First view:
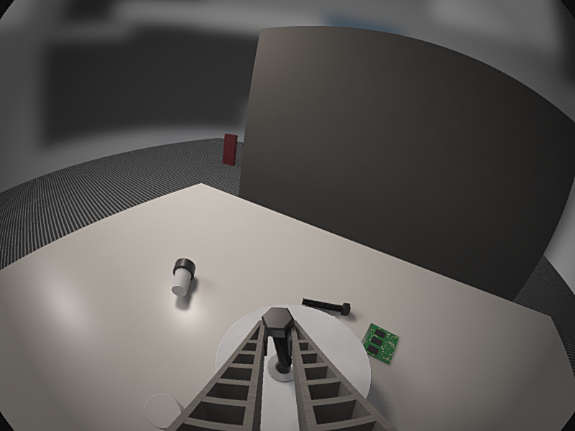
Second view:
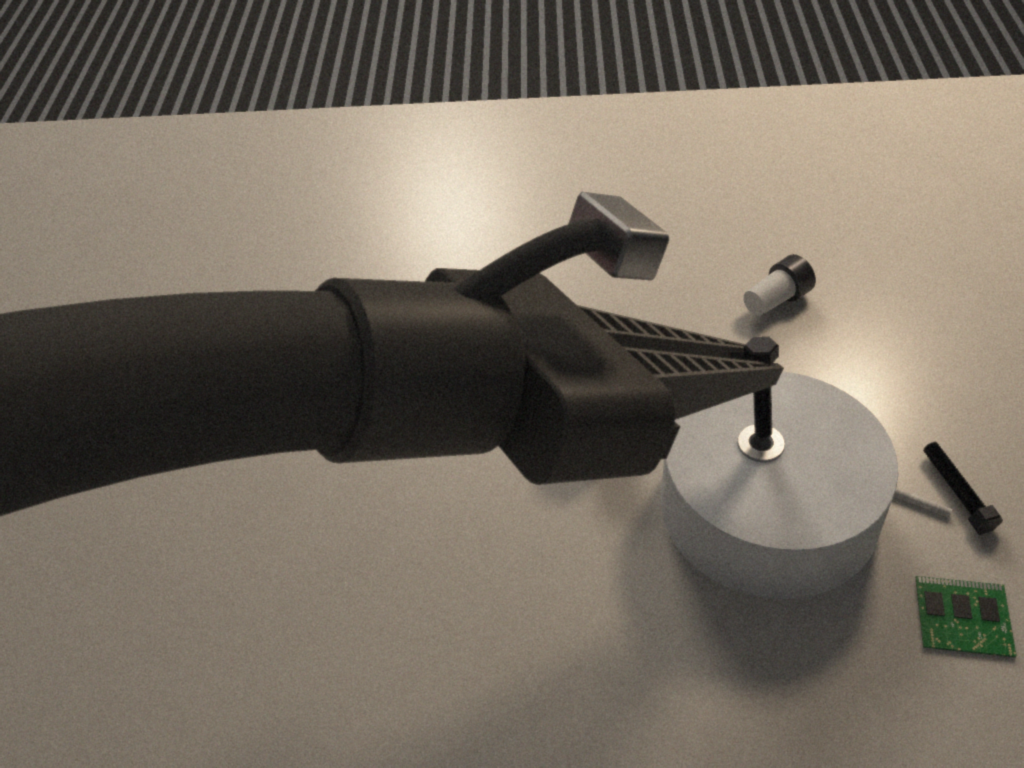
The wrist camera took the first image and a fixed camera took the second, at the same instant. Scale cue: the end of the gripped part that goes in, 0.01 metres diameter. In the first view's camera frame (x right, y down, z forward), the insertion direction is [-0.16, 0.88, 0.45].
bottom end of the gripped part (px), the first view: (285, 362)
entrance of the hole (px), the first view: (284, 366)
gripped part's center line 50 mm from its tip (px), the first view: (279, 328)
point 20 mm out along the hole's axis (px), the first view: (288, 356)
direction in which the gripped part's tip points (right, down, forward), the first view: [0.06, 0.89, 0.45]
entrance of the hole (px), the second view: (761, 441)
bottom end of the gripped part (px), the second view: (763, 433)
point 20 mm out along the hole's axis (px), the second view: (765, 418)
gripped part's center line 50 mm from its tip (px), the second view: (761, 361)
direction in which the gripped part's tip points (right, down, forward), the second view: [0.16, 0.79, 0.59]
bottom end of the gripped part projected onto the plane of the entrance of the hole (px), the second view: (761, 441)
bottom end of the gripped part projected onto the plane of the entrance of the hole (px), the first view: (284, 366)

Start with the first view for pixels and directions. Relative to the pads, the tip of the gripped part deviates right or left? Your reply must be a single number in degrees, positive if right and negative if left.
5

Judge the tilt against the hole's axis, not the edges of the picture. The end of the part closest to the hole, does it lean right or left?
It leans right.

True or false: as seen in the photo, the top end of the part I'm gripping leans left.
True

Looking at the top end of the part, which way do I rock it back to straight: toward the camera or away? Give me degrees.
Away from the camera, 4°

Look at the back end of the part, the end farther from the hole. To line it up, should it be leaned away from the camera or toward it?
Away
